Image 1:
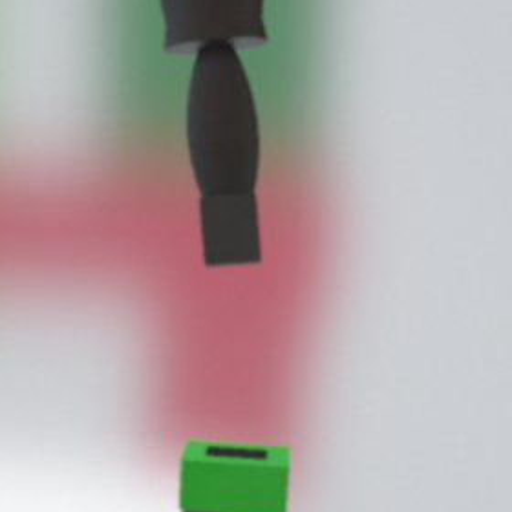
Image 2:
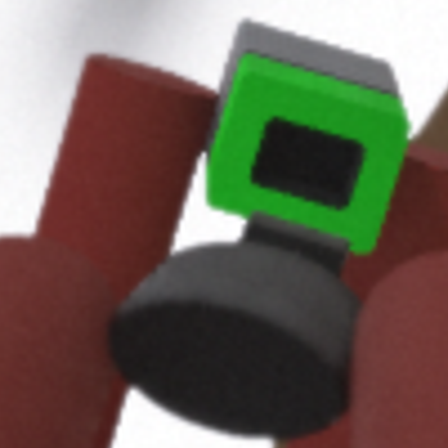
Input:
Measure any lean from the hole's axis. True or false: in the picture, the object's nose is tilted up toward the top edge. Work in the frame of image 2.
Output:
False
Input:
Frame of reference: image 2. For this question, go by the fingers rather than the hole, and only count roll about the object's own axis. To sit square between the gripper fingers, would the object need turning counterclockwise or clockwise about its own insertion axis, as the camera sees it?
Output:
Counterclockwise
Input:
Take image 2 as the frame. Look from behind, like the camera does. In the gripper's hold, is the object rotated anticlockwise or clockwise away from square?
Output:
It's rotated clockwise by 15 degrees.
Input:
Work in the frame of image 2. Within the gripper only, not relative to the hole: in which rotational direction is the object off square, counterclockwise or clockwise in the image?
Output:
Clockwise
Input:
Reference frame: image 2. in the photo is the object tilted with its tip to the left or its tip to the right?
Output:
right
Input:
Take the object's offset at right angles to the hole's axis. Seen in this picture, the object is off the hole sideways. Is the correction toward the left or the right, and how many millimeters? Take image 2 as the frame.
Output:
Toward the right, 2.1 mm
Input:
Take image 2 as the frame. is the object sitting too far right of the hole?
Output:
no
